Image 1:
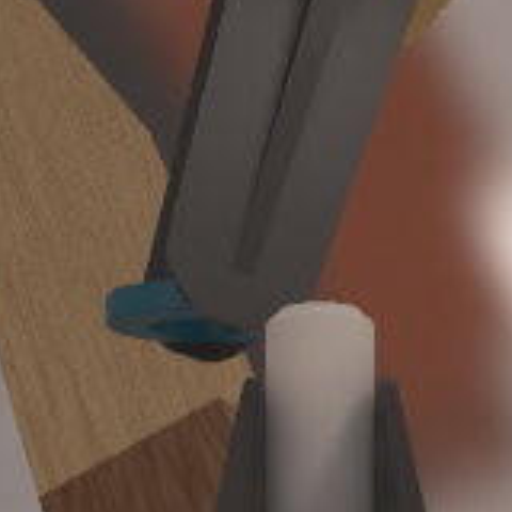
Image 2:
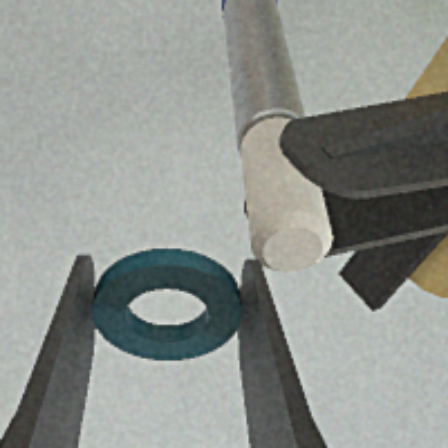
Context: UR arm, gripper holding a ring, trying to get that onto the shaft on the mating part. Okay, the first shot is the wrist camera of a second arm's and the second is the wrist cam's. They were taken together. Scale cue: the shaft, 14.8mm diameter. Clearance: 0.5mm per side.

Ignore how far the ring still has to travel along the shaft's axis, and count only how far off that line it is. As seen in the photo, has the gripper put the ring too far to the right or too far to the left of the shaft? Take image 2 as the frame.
It has put it too far to the left.

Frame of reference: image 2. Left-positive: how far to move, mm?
-24 mm

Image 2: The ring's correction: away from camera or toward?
Toward the camera.

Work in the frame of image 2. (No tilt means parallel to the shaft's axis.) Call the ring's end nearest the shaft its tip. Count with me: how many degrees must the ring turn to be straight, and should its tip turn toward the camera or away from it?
2 degrees, away from the camera.

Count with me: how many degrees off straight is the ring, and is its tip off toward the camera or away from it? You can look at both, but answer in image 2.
2 degrees, toward the camera.
